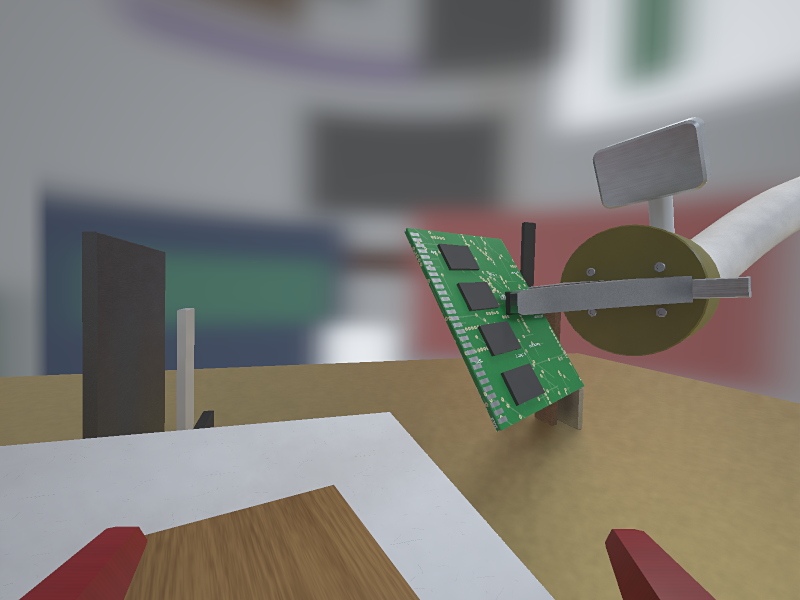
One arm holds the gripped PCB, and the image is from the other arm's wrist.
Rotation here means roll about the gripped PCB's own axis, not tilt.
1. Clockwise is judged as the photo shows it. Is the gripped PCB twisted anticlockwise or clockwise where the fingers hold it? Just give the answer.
Anticlockwise
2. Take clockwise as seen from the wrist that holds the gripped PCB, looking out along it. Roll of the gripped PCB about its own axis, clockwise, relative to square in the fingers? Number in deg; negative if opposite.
29
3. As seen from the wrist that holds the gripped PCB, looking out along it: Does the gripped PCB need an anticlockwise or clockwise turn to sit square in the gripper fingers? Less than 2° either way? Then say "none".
Anticlockwise
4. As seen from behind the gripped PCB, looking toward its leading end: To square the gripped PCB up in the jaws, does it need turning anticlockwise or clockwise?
Anticlockwise
